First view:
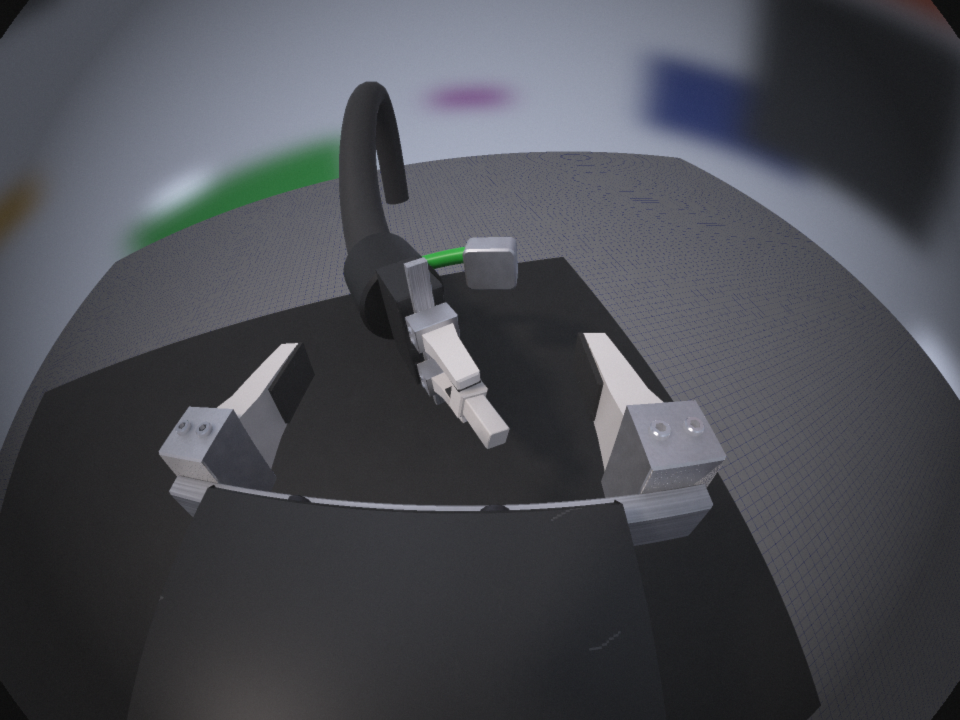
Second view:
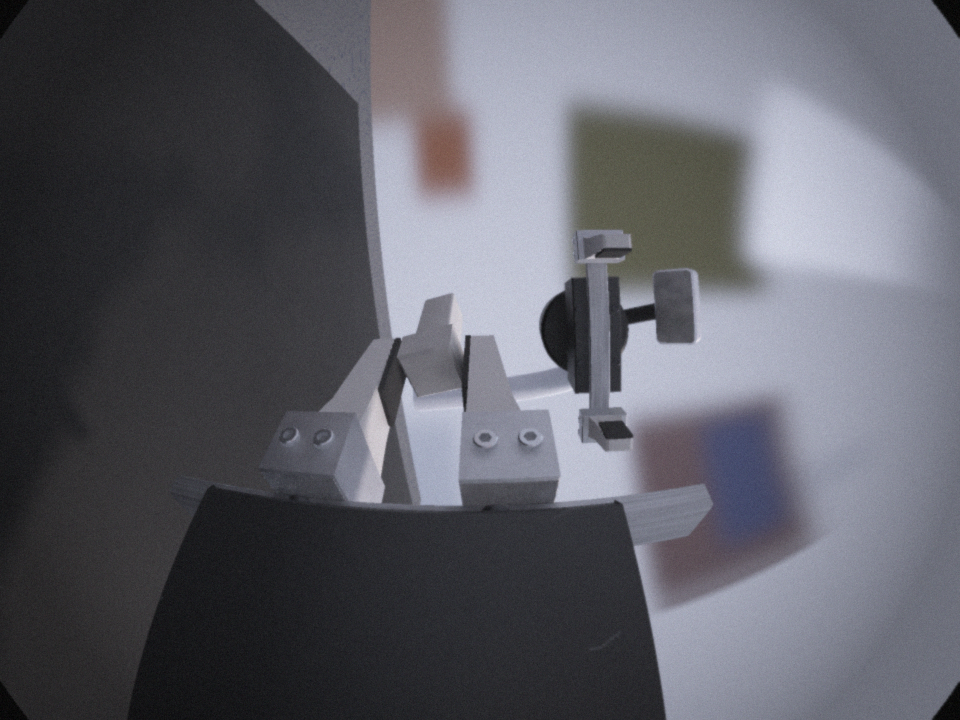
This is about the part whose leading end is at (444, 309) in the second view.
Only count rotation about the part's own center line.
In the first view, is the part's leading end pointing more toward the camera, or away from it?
Toward

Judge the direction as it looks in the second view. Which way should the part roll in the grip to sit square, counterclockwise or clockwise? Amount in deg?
Clockwise, 14°

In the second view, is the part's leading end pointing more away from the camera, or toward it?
Away
